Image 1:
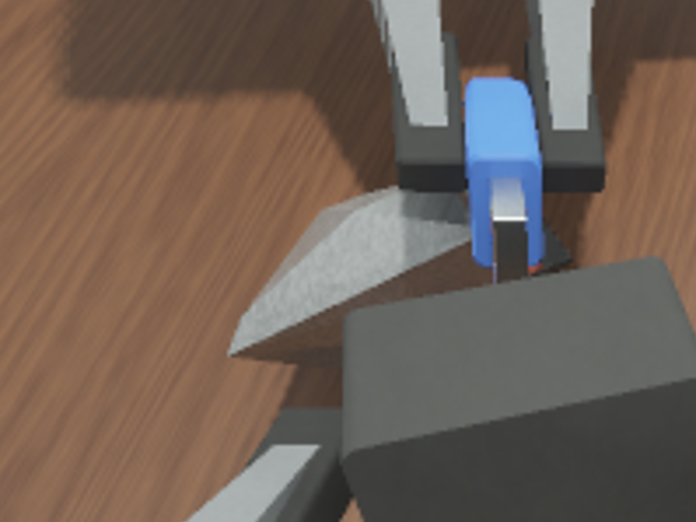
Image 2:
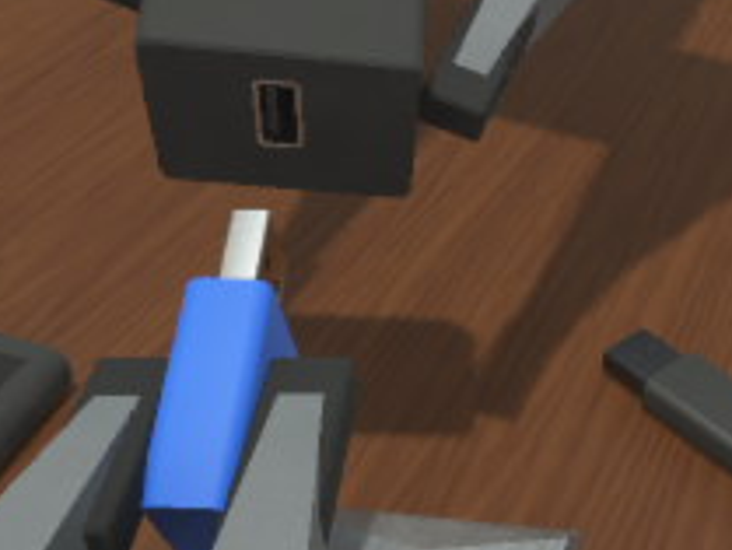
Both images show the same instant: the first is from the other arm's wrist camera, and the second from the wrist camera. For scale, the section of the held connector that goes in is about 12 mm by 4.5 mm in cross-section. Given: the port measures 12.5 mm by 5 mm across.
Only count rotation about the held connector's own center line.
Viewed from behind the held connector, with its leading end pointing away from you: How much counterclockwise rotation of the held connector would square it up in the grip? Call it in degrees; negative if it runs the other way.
1
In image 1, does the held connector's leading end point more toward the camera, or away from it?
Toward
